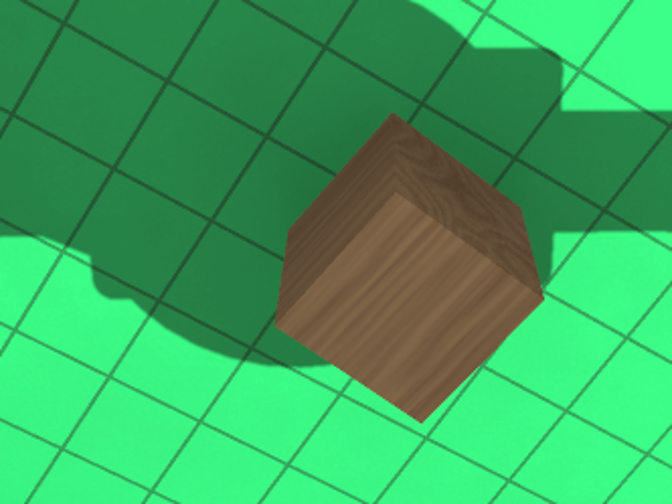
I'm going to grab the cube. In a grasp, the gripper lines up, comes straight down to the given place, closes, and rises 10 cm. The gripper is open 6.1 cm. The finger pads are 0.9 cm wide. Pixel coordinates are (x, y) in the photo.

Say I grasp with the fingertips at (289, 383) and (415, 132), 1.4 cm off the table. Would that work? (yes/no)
yes
